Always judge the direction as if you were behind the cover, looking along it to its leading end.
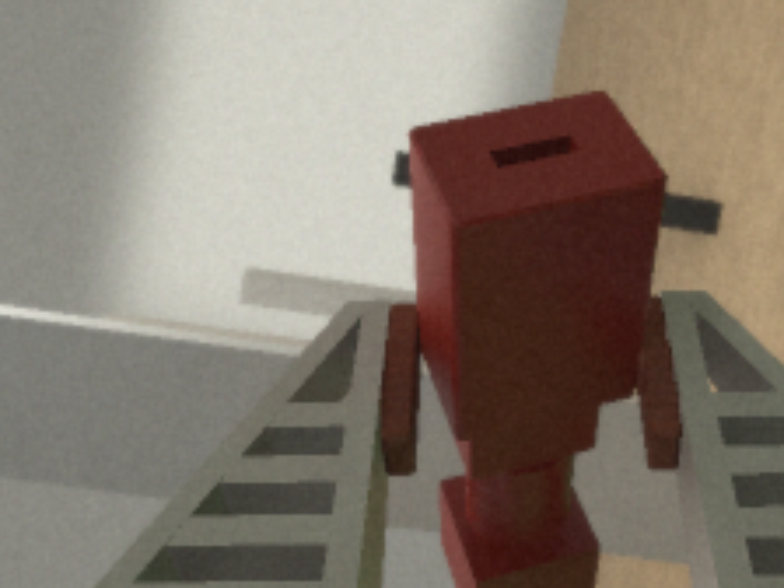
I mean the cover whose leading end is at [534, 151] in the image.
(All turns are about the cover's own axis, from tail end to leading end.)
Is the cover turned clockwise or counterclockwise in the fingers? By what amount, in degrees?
Clockwise, 18.5 degrees

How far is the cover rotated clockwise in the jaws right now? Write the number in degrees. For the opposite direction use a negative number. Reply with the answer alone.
18.5
